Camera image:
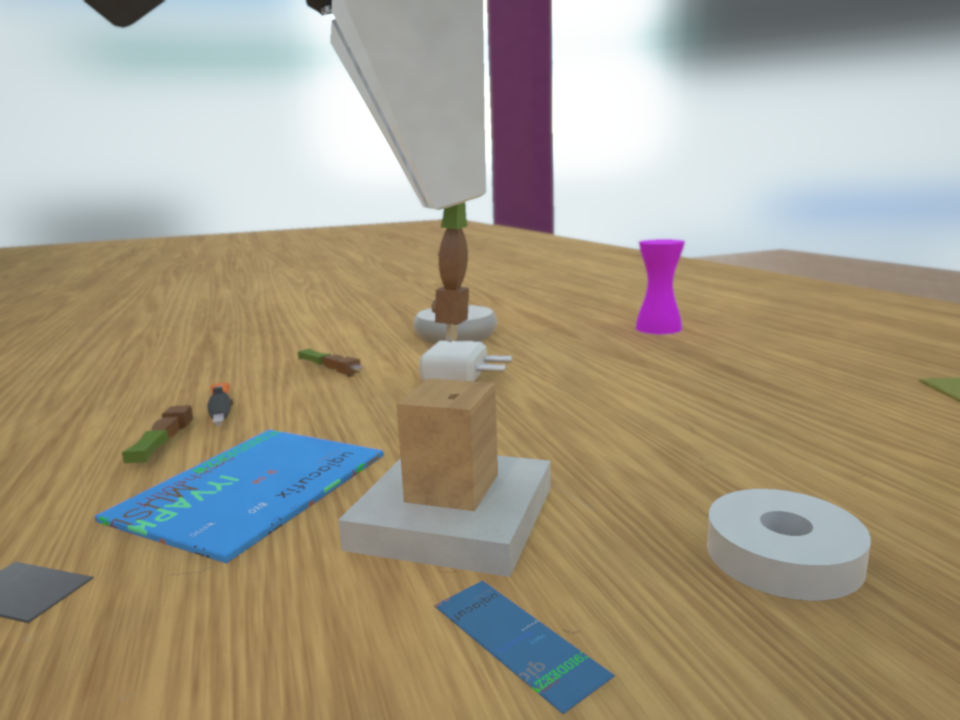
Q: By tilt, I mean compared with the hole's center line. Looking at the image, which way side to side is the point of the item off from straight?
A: Left

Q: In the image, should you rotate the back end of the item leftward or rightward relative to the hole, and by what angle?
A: Leftward, 4°
